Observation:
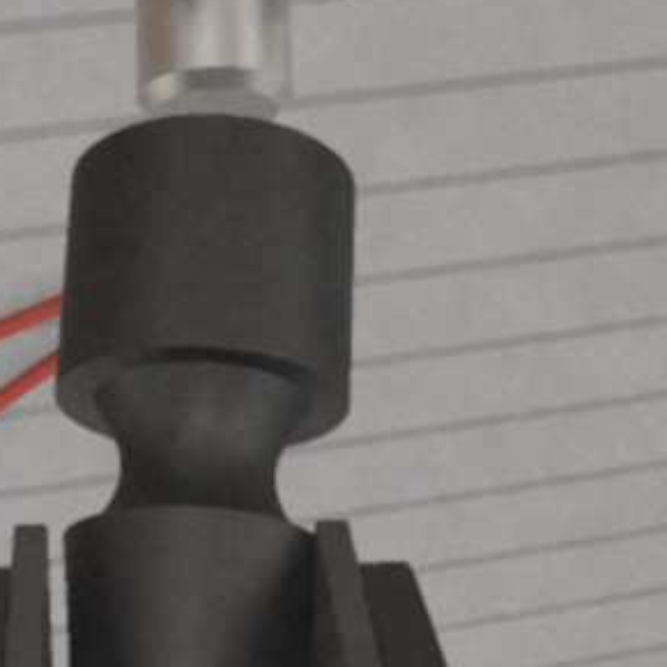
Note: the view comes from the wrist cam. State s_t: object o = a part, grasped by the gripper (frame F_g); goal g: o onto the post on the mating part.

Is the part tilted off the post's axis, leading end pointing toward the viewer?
no
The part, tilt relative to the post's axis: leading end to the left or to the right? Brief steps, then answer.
Leading end at [212, 186]
30 mm back along its center line: [192, 574]
If it were straight, that would be at [221, 587]
The difference has a component of 28.3 px to the left
At about 14.18 px/mm, that's 28.3 / 14.18 = 2.0 mm
Its tail end leans asin(2.0 / 30) = 4° that way, so its leading end points to the right
Answer: right
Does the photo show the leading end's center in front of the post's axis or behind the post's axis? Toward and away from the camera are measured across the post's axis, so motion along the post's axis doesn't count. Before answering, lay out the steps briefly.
Leading end at [212, 186], post at [214, 112]
Gap along the axis ≈ 7.5 mm
Pushed straight on, it lands at [210, 89]
Its miss has a component of 23.2 px toward the viewer
Scale that way ≈ 5.06 px/mm
Offset = 23.2 / 5.06 = 4.6 mm
Answer: in front
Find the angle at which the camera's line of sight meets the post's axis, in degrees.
68°
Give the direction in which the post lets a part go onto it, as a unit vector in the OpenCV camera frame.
[-0.01, -0.99, 0.13]
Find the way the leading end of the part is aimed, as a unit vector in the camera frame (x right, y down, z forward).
[0.07, -0.96, 0.29]
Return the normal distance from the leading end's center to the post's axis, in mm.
4.6 mm
